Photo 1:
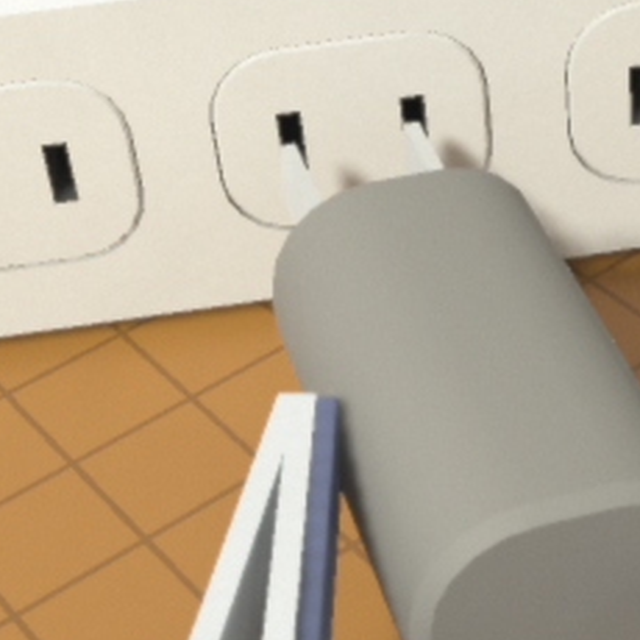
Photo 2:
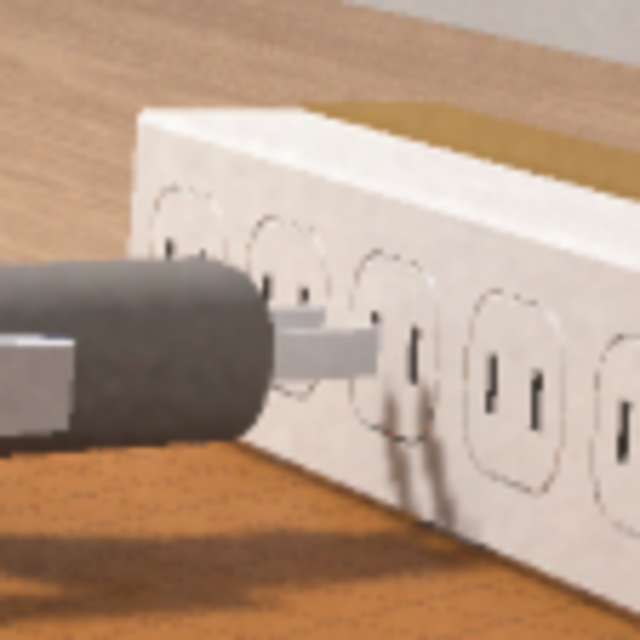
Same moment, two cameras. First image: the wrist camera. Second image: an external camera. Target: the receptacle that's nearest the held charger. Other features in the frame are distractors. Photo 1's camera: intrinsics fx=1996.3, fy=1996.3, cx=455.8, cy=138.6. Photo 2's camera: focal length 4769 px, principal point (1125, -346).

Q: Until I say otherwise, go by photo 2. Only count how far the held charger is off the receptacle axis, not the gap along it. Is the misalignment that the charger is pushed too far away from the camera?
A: Yes

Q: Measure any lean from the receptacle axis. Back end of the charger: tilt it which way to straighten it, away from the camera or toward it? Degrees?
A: Away from the camera, 11°

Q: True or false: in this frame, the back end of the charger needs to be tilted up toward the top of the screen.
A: True

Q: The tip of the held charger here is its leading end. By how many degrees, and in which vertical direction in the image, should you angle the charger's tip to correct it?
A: 2° down

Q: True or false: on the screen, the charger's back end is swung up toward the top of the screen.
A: False

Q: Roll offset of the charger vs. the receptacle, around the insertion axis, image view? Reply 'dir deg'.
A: cw 4

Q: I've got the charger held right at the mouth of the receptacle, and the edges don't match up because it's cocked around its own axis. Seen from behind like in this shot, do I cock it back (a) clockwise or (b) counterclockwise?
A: b

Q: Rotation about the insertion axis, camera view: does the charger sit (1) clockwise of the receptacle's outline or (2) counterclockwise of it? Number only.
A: 1

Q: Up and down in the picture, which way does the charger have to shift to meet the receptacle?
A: Down

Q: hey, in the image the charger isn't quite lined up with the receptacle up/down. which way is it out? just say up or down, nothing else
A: up
